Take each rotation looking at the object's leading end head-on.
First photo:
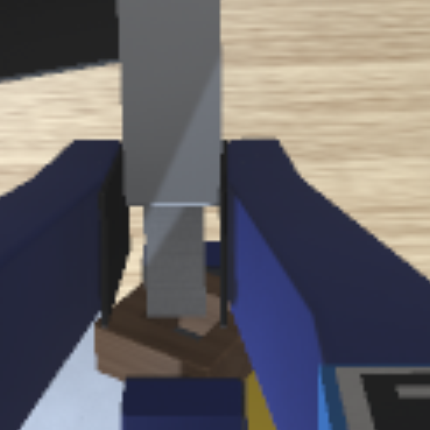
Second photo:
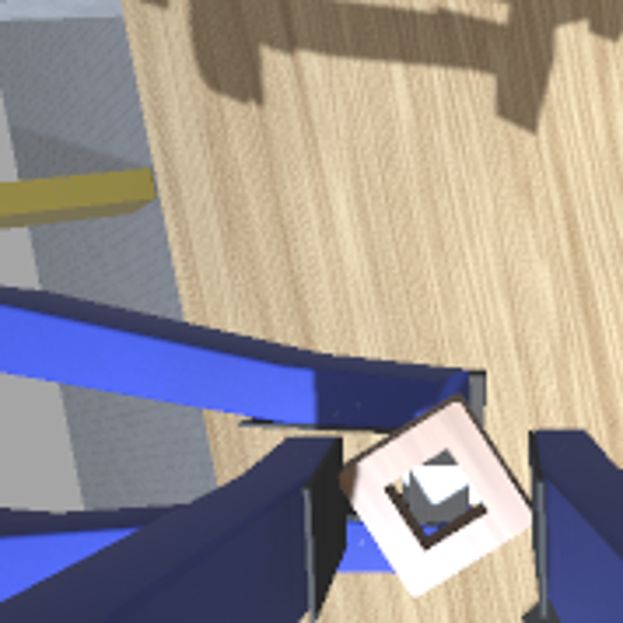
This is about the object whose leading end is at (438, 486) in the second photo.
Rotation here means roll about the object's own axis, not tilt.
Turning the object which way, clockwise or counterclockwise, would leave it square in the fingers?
counterclockwise
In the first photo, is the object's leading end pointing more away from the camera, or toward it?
toward
